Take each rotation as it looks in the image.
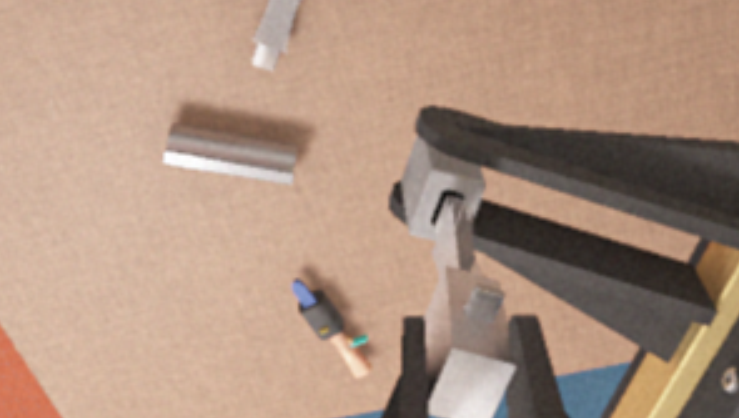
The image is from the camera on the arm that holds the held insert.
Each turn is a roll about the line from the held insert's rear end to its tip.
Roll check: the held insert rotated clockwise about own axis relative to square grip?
yes
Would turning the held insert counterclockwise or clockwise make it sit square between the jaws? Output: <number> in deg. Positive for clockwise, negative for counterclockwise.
-19
